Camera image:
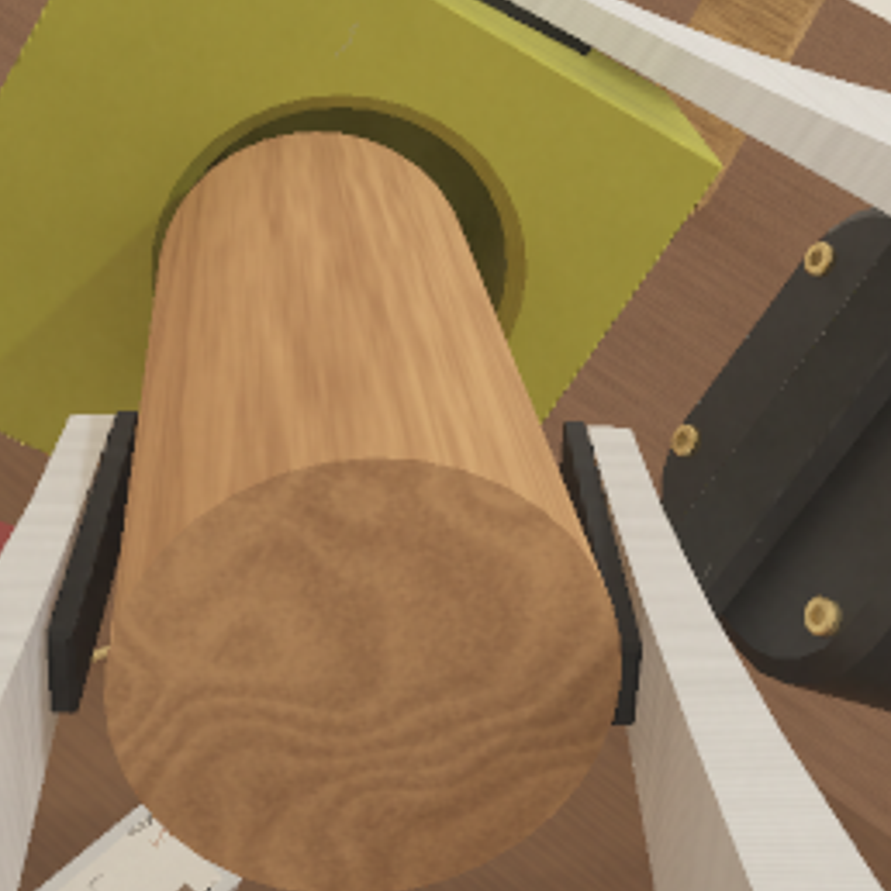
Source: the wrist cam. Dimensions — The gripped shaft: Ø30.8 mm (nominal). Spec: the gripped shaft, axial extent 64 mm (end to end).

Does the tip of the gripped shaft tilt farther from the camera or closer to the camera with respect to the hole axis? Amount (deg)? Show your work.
Tip at x=314, y=280
50 mm back along its center line: x=350, y=560
If it were straight, that would be at x=315, y=574
The difference has a component of 13.1 px closer to the camera
At about 12.55 px/mm, that's 13.1 / 12.55 = 1.0 mm
Its rear end leans asin(1.0 / 50) = 1° that way, so its tip points farther from the camera
Final answer: farther, 1°

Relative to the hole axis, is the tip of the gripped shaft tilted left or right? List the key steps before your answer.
Tip at x=314, y=280
50 mm back along its center line: x=350, y=560
If it were straight, that would be at x=315, y=574
The difference has a component of 34.8 px right
At about 14.69 px/mm, that's 34.8 / 14.69 = 2.4 mm
Its rear end leans asin(2.4 / 50) = 3° that way, so its tip points left
Final answer: left

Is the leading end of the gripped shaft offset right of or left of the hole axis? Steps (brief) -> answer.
Tip at x=314, y=280, hole at x=339, y=275
Gap along the axis ≈ 0.9 mm
Pushed straight in, it lands at x=314, y=276
Its miss has a component of 25.1 px left
Scale that way ≈ 10.01 px/mm
Offset = 25.1 / 10.01 = 2.5 mm
Final answer: left

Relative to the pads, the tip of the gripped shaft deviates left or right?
left

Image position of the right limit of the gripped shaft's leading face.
x=468, y=273

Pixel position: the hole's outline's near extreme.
x=336, y=112

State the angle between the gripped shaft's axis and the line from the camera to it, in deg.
23°

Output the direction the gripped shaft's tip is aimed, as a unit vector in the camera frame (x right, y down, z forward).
[-0.09, -0.31, 0.94]

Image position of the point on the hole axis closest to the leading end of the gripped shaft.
x=339, y=278

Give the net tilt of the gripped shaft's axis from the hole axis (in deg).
3°
